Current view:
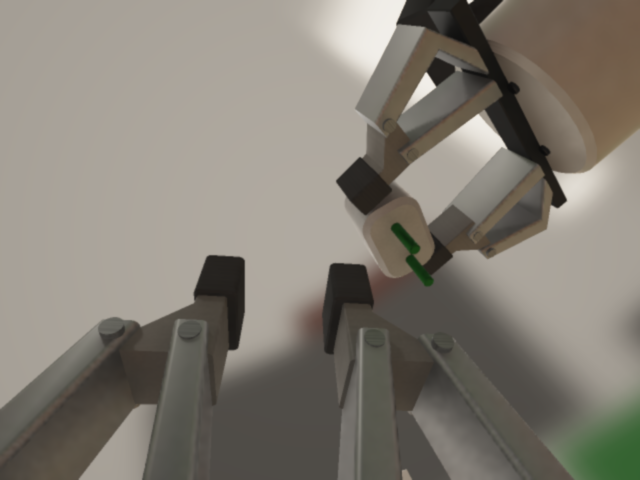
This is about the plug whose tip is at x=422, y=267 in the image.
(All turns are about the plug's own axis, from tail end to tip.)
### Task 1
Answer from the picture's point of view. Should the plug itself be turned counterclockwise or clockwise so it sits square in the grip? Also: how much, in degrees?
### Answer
Counterclockwise, 16 degrees
